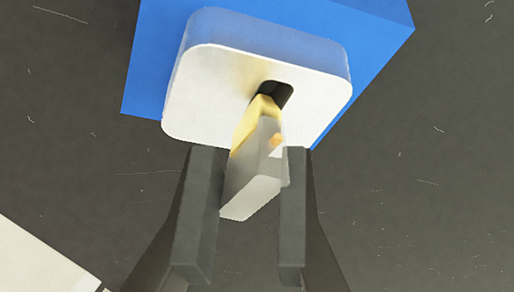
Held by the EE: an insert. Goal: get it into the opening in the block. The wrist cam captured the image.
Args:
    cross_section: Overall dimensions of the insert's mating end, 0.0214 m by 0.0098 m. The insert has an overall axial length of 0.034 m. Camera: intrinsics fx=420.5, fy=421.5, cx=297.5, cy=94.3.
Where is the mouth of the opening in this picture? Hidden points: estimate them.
(268, 102)

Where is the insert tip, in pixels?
(258, 104)

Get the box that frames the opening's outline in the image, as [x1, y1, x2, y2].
[246, 81, 291, 121]

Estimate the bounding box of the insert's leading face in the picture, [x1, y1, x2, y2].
[246, 94, 271, 114]

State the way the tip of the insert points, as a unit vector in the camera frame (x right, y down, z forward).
[0.02, -0.79, 0.62]

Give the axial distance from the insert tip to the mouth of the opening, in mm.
3

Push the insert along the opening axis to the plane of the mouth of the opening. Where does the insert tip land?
(258, 98)

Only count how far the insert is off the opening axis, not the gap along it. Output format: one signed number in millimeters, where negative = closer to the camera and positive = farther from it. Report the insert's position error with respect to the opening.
-2

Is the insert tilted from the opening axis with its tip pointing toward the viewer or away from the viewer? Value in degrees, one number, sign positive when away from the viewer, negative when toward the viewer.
-1

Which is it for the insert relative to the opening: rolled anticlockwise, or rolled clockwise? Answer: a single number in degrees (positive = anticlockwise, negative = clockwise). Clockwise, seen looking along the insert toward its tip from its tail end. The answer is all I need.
-6

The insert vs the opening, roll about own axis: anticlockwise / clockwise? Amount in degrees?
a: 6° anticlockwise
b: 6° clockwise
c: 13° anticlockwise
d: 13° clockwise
b

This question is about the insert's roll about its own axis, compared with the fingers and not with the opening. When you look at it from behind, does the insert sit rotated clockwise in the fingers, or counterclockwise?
clockwise

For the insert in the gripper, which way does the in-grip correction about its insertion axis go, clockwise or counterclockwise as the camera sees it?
counterclockwise

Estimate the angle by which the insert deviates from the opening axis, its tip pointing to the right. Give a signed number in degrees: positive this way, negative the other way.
3

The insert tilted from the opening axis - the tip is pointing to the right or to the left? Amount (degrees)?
3° right

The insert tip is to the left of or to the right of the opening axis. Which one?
Left

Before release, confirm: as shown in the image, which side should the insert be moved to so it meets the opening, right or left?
Right

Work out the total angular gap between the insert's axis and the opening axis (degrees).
4
